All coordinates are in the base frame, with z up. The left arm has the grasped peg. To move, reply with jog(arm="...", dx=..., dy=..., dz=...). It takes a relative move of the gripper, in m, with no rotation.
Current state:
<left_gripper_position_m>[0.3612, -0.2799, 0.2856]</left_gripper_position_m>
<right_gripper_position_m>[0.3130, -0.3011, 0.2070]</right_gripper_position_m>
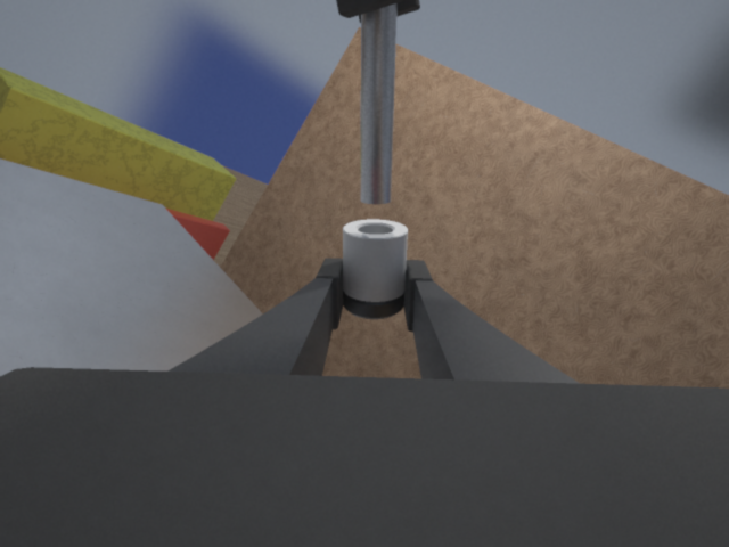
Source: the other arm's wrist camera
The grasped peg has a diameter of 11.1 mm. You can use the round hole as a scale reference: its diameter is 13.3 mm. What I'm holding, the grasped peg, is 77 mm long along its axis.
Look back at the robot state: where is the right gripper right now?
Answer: [0.3130, -0.3011, 0.2070]
